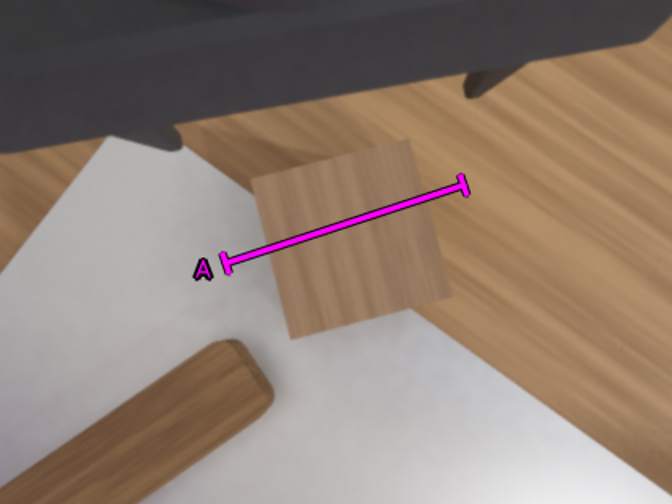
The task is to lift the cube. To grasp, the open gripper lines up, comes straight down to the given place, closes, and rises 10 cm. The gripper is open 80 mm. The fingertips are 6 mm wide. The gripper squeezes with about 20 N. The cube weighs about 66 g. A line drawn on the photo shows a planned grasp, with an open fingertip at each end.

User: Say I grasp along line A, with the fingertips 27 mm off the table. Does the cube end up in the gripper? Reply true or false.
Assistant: true
